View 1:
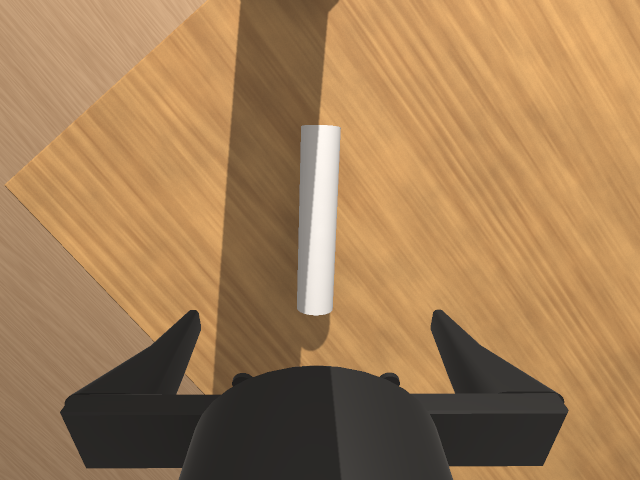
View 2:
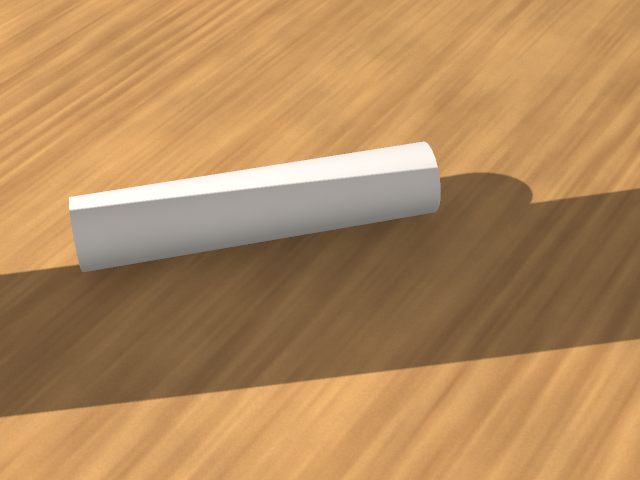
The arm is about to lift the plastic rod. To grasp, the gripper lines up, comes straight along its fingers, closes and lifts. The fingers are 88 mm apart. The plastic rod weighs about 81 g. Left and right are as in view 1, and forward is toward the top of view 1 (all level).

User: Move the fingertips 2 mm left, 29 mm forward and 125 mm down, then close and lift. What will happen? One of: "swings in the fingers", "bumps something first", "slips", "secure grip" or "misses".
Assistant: misses

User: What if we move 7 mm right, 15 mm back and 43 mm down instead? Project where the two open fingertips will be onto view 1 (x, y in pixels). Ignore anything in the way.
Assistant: [242, 311] and [416, 311]

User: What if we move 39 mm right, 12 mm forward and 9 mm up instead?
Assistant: [301, 298] and [552, 297]
